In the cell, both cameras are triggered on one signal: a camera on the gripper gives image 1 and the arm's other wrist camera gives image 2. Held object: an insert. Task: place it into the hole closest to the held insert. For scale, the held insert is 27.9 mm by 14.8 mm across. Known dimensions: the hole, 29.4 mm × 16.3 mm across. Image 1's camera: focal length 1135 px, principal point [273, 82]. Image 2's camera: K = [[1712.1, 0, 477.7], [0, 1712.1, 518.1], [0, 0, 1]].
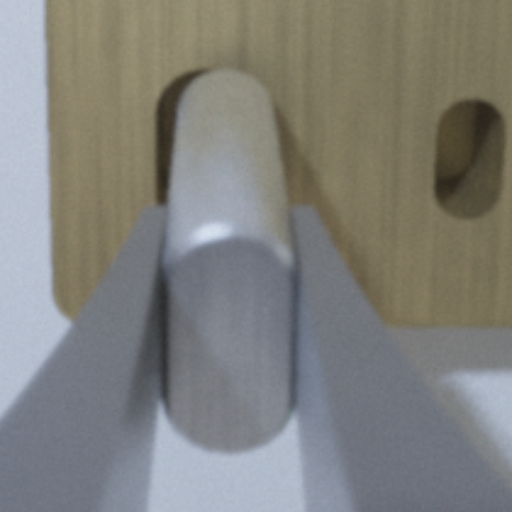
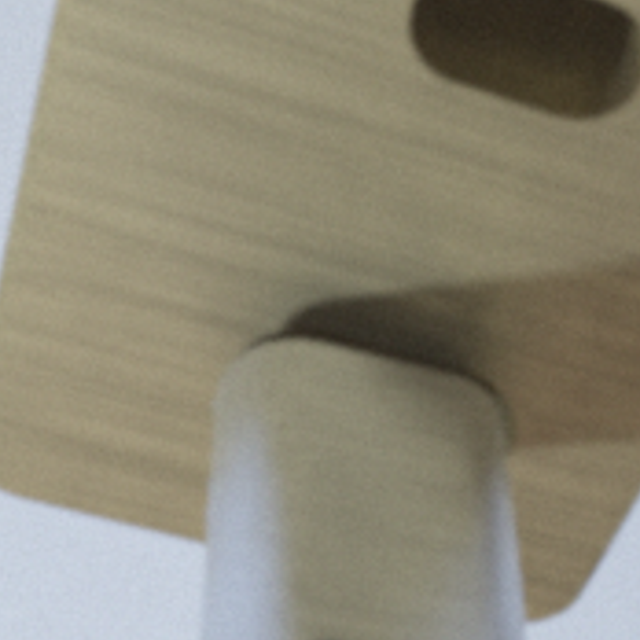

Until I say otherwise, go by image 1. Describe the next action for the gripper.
Swing the insert's rear end 3.7° toward the camera, pivoting on its leading end. Shift the insert 3.1 mm left and 2.1 mm away from the camera. Then slide it straight in.
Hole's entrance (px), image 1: [205, 158]
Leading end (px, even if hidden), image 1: [225, 153]
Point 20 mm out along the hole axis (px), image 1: [202, 197]
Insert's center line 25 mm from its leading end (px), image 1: [226, 216]
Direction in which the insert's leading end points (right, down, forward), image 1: [-0.05, -0.28, 0.96]
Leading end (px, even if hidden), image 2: [361, 410]
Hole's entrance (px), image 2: [372, 413]
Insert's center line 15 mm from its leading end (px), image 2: [364, 520]
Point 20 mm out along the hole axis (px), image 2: [362, 557]
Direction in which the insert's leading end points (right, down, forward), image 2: [-0.06, -0.70, 0.71]
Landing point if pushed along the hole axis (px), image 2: [363, 384]
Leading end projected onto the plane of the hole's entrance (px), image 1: [225, 146]
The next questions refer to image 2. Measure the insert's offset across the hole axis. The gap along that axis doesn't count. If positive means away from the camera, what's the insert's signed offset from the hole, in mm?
-3.6 mm
